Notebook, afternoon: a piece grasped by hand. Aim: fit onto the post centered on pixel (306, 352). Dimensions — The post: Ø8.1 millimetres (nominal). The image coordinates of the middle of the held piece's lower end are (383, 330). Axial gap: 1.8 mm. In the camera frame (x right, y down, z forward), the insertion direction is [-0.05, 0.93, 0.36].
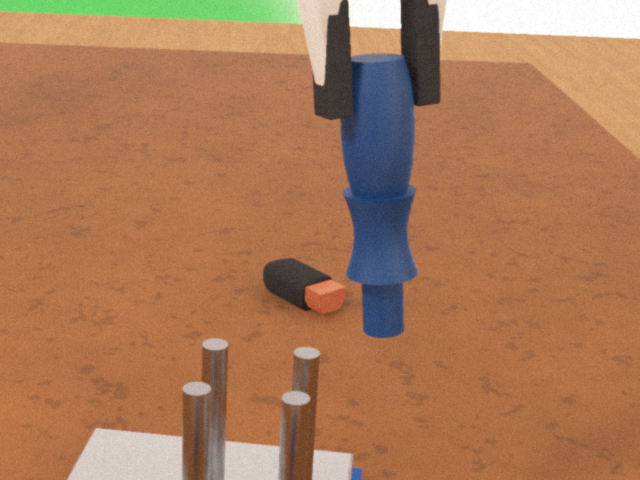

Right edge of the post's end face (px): (319, 353)
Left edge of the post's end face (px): (293, 351)
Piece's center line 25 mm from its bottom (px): (381, 257)
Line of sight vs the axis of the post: 63.0°
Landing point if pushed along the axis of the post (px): (383, 335)
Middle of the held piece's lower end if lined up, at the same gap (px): (307, 347)
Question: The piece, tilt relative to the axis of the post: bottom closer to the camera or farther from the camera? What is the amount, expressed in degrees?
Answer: 2.9° closer
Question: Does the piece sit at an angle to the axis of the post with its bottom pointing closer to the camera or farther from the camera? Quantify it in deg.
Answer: 2.9° closer
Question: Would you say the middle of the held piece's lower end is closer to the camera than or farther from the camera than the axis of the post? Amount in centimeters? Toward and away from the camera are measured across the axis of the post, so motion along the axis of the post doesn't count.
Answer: 1.6 cm farther
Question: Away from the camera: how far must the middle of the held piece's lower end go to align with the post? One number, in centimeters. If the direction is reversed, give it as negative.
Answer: -1.6
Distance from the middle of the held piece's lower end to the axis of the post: 2.9 cm
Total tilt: 6.6°
